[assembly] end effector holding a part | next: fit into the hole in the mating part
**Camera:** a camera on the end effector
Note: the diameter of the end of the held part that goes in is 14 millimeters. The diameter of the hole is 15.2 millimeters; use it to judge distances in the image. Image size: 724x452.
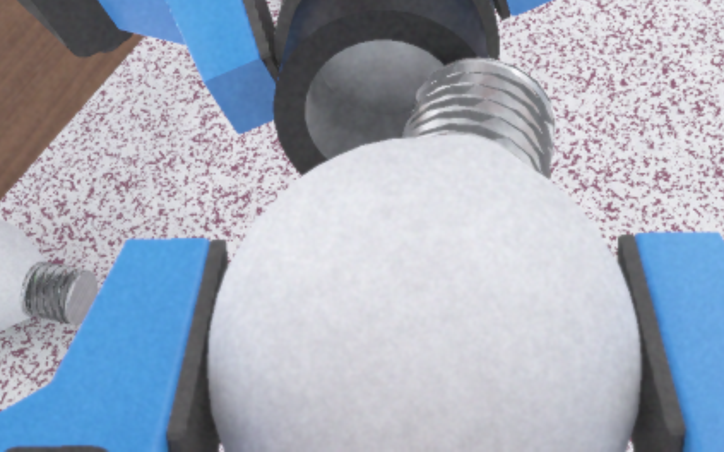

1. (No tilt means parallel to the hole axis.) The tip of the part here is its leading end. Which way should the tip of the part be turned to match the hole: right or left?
Left
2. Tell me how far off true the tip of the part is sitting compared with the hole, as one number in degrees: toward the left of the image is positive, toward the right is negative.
-11°
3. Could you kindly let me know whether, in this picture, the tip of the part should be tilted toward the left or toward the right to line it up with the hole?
The tip should be tilted toward the left.
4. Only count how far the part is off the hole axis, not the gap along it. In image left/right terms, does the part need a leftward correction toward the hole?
Yes
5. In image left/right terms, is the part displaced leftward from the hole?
No
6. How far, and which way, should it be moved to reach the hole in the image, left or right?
9.6 mm left
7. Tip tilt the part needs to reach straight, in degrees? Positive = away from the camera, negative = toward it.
+4°
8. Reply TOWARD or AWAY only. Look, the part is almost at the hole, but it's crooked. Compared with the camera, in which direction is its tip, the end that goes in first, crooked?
TOWARD
